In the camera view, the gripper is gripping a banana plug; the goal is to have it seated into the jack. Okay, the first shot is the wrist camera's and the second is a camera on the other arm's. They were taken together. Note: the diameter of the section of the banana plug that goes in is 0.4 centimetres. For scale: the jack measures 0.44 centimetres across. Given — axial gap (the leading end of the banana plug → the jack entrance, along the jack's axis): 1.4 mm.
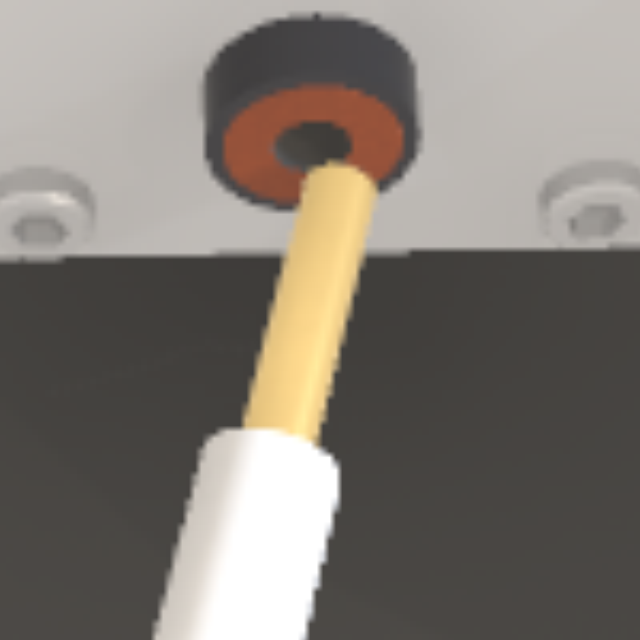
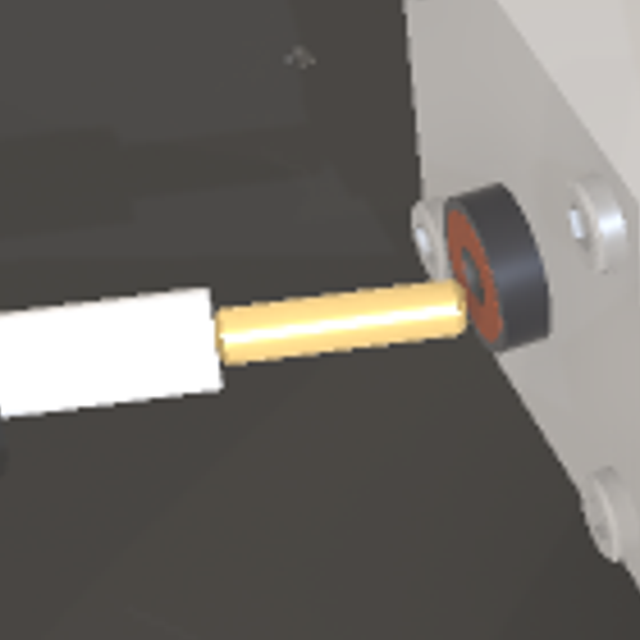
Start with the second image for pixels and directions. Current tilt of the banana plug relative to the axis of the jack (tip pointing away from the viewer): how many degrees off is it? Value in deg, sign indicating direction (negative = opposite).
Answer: -11

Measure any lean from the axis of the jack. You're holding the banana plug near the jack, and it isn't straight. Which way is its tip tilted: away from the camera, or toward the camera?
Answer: toward

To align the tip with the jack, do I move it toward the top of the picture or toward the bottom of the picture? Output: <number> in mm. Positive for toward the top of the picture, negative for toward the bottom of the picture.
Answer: 2

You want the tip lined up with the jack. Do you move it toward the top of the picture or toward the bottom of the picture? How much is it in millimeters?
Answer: up, 2 mm

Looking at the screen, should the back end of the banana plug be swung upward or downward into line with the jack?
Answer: downward

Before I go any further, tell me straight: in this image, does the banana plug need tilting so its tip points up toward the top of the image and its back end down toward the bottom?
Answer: Yes
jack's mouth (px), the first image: [312, 146]
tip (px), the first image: [343, 179]
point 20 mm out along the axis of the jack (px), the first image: [332, 476]
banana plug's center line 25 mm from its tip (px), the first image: [242, 585]
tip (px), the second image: [464, 305]
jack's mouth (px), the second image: [473, 276]
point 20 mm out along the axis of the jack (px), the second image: [211, 357]
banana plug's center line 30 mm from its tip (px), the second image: [47, 359]
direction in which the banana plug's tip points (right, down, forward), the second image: [0.99, -0.13, 0.07]
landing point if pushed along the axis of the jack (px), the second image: [482, 300]
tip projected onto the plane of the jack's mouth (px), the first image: [341, 157]
